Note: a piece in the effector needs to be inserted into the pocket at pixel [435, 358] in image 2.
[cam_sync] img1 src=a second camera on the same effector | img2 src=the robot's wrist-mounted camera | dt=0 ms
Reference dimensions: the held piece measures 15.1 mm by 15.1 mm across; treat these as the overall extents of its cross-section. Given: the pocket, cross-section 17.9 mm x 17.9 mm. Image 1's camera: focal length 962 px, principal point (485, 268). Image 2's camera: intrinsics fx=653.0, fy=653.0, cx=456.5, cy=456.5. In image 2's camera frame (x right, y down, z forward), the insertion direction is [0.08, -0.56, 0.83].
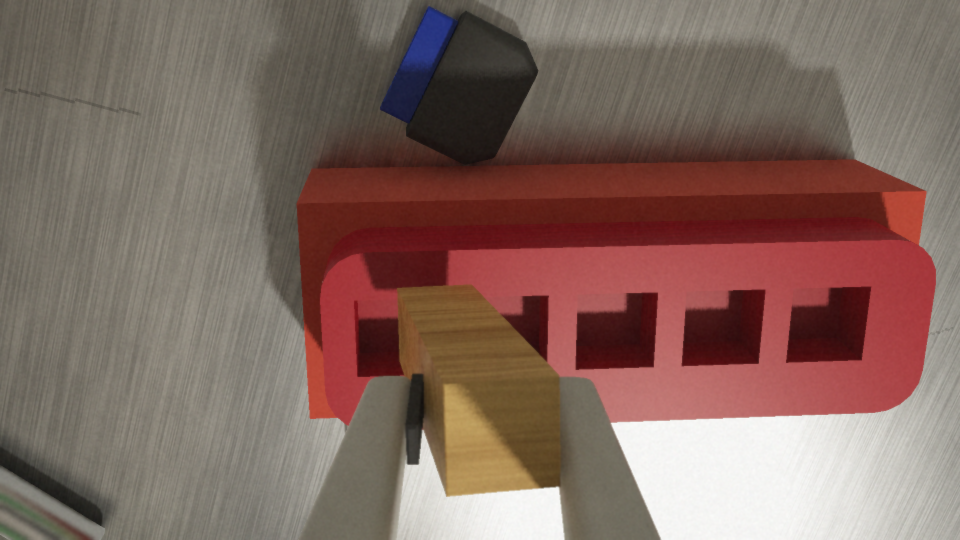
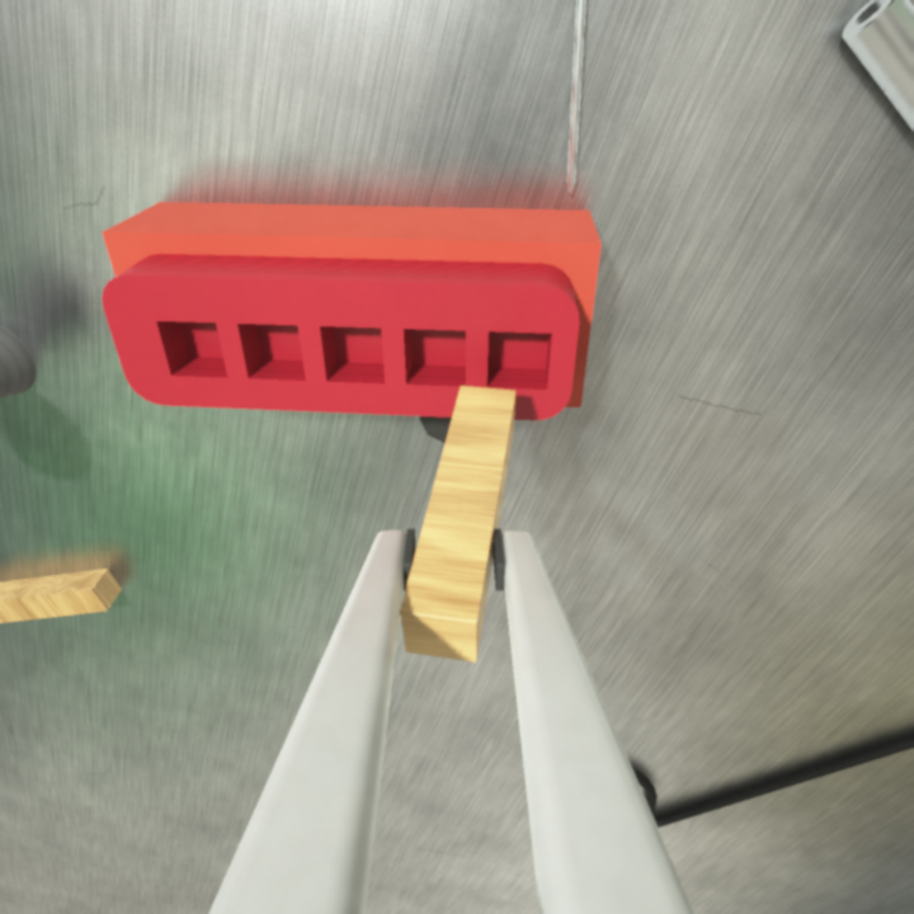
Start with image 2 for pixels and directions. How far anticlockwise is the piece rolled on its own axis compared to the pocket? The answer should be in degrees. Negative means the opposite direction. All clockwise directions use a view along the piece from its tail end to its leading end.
0
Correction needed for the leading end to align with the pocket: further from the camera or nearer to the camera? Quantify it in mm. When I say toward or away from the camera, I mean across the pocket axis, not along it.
6.3 mm nearer
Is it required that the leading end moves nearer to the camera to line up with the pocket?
Yes
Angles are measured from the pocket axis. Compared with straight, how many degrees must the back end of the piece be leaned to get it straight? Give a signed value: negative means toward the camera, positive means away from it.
-10°
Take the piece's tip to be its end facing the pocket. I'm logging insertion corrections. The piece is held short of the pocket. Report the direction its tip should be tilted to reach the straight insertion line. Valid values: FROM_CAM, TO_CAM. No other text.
FROM_CAM
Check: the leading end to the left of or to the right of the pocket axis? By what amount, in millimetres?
17.1 mm right
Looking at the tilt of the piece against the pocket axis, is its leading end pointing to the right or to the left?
Right
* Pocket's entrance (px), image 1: (507, 334)
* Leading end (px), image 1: (435, 322)
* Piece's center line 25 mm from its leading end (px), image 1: (452, 351)
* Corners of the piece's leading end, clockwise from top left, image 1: (397, 287), (471, 284), (473, 356), (399, 361)
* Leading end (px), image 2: (487, 409)
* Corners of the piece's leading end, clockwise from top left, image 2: (460, 385), (515, 390), (513, 432), (461, 427)
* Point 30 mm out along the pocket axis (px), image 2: (422, 410)
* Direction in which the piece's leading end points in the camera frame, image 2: [0.17, -0.68, 0.71]
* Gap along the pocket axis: 13.5 mm
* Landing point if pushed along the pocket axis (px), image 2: (489, 386)
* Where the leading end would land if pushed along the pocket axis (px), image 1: (433, 300)
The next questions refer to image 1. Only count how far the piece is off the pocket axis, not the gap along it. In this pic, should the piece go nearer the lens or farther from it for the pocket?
Farther
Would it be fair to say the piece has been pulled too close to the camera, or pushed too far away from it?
pulled
